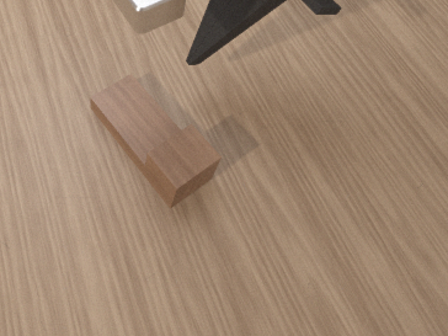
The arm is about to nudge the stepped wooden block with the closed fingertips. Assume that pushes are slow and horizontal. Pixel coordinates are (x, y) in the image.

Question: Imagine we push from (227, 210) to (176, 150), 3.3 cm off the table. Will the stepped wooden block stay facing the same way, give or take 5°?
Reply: Yes
